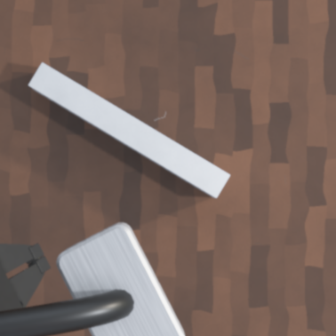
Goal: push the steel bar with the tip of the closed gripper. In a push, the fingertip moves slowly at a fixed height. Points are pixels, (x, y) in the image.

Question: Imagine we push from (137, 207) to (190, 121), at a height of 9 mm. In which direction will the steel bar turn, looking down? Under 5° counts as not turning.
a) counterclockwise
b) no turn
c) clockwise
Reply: a
